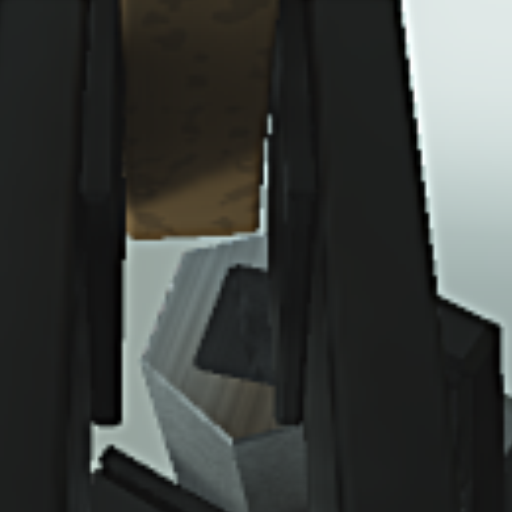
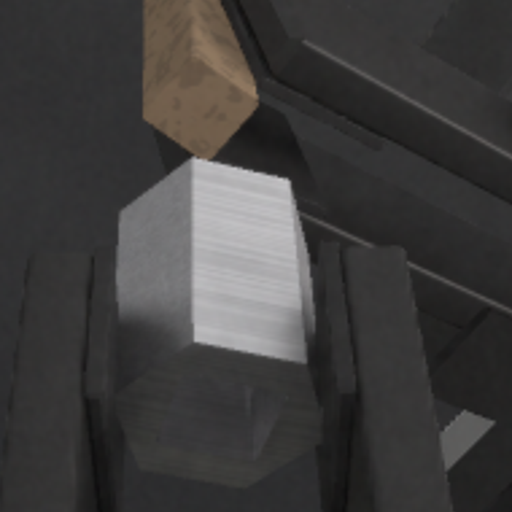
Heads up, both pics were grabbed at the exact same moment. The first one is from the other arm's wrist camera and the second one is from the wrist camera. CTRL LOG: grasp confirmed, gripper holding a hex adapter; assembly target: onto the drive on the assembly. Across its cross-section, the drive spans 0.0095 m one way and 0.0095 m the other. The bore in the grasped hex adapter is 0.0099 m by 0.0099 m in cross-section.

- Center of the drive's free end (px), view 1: (189, 181)
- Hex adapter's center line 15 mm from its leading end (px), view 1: (291, 420)
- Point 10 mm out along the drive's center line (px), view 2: (203, 151)
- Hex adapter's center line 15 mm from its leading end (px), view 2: (217, 330)
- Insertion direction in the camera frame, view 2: [-0.06, -0.39, 0.92]
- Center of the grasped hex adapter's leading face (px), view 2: (215, 231)
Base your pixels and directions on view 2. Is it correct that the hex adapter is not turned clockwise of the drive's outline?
Yes
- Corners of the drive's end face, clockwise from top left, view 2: (193, 54), (260, 103), (207, 163), (140, 116)
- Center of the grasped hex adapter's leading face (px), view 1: (272, 327)
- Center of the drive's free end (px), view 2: (200, 109)
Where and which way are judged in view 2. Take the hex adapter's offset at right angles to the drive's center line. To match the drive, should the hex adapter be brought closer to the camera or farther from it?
Closer
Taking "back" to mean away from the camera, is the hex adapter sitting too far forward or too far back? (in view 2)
too far back
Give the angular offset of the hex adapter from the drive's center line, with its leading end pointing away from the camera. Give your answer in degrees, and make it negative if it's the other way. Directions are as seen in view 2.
-9
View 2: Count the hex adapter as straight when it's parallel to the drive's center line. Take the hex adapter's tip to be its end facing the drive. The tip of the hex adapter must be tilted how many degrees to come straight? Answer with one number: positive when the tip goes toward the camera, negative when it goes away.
-9°
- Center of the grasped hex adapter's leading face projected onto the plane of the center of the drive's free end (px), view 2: (210, 178)
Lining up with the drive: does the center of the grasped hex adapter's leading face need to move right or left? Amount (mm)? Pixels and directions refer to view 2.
0.5 mm left
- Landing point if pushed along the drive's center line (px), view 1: (280, 251)
